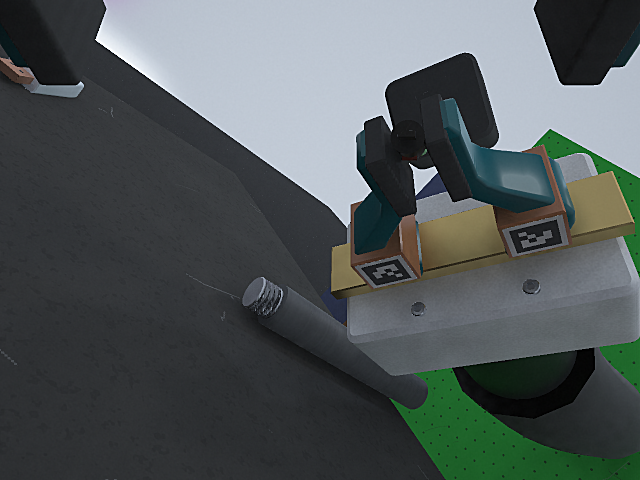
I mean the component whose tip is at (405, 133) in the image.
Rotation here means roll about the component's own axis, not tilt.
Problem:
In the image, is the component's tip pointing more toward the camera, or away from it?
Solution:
toward
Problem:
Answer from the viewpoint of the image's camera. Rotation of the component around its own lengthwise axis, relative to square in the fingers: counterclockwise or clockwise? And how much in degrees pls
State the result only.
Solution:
clockwise, 18°
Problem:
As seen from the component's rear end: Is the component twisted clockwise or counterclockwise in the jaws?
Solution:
counterclockwise
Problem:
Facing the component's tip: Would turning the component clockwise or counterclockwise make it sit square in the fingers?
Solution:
counterclockwise
